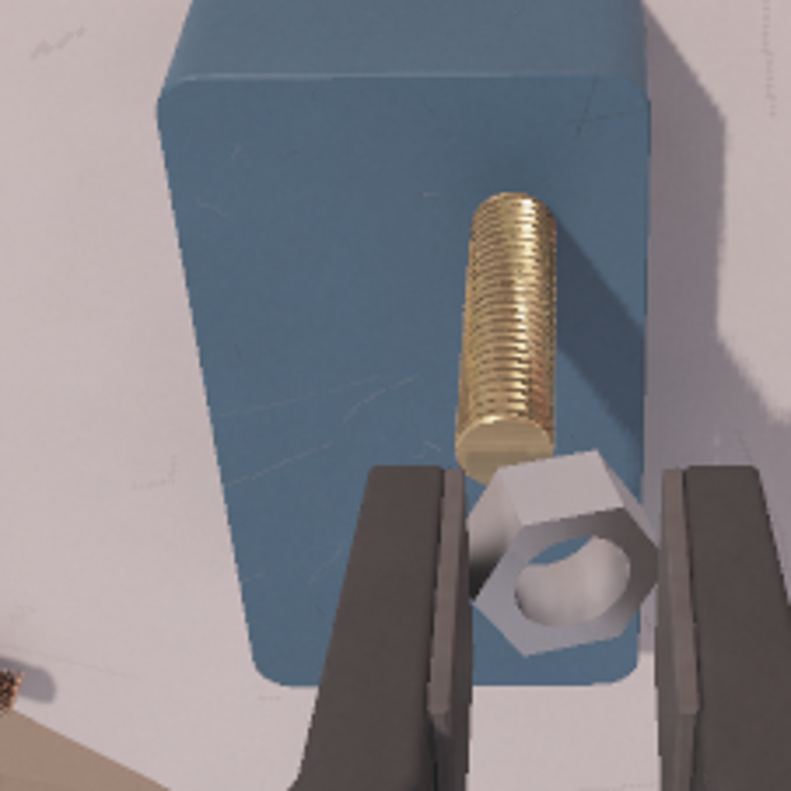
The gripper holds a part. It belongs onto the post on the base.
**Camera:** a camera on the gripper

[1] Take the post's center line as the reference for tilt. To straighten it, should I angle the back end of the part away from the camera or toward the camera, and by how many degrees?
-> Away from the camera, 3 degrees

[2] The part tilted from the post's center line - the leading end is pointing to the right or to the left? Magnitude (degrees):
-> left, 16°

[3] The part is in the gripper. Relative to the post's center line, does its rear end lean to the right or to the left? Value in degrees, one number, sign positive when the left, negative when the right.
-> -16
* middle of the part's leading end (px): (547,522)
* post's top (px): (504,454)
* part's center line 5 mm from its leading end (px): (565,566)
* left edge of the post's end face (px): (455,453)
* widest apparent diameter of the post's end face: 98 px
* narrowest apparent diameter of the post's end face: 72 px
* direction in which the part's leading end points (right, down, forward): [-0.28, -0.57, 0.77]
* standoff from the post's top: 7.8 mm
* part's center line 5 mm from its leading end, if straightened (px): (546,570)
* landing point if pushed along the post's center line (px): (547,452)
